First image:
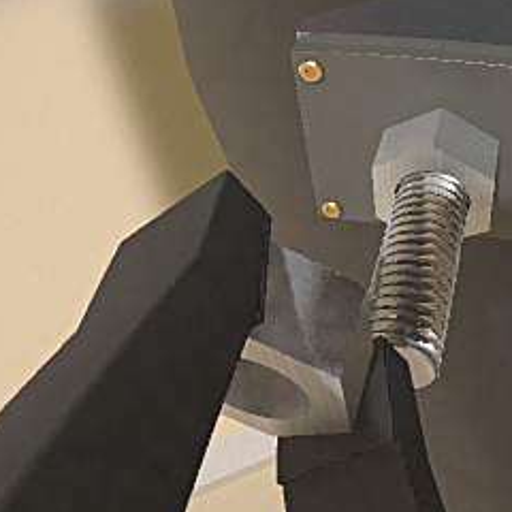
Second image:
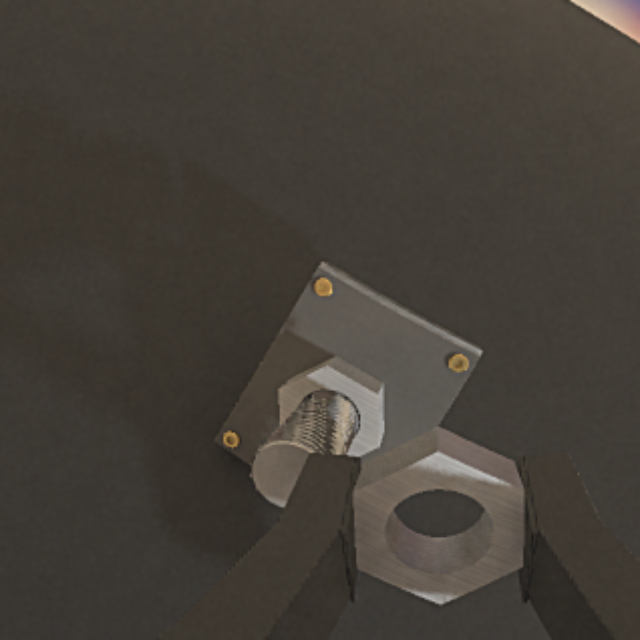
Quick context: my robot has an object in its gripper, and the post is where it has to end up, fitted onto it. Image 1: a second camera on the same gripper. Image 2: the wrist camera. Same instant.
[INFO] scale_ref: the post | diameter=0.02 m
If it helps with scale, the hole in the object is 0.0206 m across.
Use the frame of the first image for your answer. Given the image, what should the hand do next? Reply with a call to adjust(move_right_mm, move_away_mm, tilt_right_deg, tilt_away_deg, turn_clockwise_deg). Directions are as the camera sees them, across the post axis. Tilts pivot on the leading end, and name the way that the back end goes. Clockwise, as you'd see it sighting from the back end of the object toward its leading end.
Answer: adjust(24.2, 25.2, 0, 0, 0)
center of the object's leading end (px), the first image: (281, 305)
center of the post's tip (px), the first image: (393, 368)
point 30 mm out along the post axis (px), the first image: (362, 497)
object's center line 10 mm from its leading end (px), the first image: (263, 353)
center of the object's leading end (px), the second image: (439, 499)
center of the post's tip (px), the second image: (289, 477)
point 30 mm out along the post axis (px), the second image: (252, 529)
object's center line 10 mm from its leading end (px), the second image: (439, 518)
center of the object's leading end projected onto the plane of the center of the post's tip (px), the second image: (439, 485)
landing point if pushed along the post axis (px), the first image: (295, 268)
